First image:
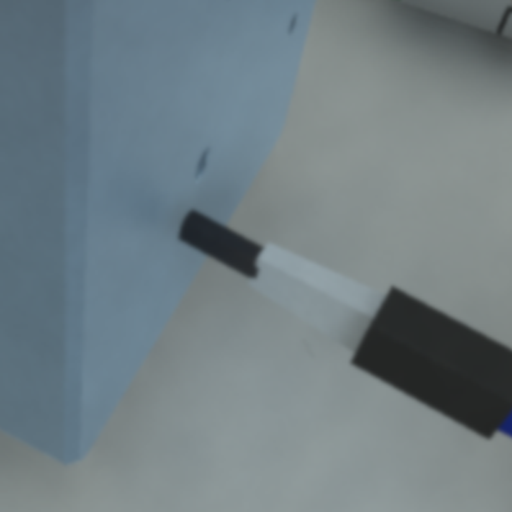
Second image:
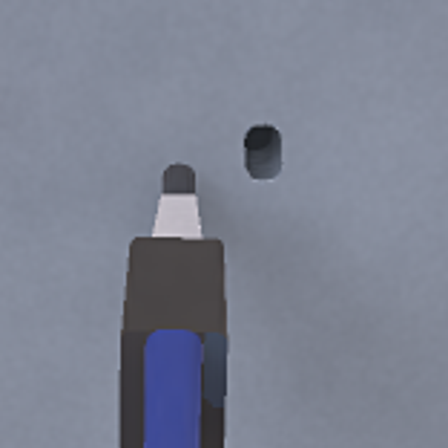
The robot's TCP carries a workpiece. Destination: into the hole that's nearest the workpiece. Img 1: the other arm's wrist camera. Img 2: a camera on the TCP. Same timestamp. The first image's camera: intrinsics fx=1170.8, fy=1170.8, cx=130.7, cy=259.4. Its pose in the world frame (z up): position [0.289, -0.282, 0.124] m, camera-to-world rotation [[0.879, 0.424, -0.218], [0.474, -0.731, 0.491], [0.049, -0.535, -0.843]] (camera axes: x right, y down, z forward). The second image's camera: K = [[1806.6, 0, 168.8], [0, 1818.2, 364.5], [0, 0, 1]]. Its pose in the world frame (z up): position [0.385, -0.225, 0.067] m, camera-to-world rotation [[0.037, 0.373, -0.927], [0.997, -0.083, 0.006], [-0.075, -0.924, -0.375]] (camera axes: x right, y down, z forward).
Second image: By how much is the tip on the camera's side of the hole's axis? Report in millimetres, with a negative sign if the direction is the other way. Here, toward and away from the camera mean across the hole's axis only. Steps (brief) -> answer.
The second image: tip at (178, 188), hole at (263, 153)
The first image: tip at (185, 223), hole at (202, 164)
Let g be the gap along the axis, d the offset away from the second image's camera, and s the offset to the right in the second image
s ≈ -6.1 mm
In the second image it looks 0.5 mm out along the axis: 0.28 g + 0.96 d + 0.09 s = 0.5
In the first image it looks 0.9 mm out along the axis: 0.98 g + 0.18 d + 0.09 s = 0.9
Solving: g = 1.4 mm, d = 0.7 mm
Answer: -0.7
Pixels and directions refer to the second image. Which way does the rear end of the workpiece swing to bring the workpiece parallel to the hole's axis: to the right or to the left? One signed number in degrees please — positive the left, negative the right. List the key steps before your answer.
Tip at (178, 188)
30 mm back along its center line: (173, 367)
If it were straight, that would be at (203, 352)
The difference has a component of 32.2 px to the left
At about 19.13 px/mm, that's 32.2 / 19.13 = 1.7 mm
Its rear end leans asin(1.7 / 30) = 3° that way, so its tip points to the right
Answer: -3
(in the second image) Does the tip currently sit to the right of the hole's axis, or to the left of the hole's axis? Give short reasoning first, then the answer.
Tip at (178, 188), hole at (263, 153)
Gap along the axis ≈ 1.3 mm
Pushed straight in, it lands at (178, 183)
Its miss has a component of 90.0 px to the left
Scale that way ≈ 14.71 px/mm
Offset = 90.0 / 14.71 = 6.1 mm
Answer: left
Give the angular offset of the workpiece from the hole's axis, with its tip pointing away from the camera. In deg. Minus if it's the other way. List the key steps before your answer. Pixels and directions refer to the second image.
Tip at (178, 188)
30 mm back along its center line: (173, 367)
If it were straight, that would be at (203, 352)
The difference has a component of 8.1 px further from the camera
At about 17.88 px/mm, that's 8.1 / 17.88 = 0.5 mm
Its rear end leans asin(0.5 / 30) = 1° that way, so its tip points nearer to the camera
Answer: -1
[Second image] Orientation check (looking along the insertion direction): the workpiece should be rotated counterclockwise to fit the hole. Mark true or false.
True
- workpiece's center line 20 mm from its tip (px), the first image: (374, 326)
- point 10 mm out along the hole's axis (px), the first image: (296, 207)
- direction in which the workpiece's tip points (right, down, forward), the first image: [-0.85, -0.47, 0.22]
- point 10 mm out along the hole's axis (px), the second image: (277, 195)
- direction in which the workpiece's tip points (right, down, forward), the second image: [0.01, -0.40, 0.92]
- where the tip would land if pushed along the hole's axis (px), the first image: (172, 218)
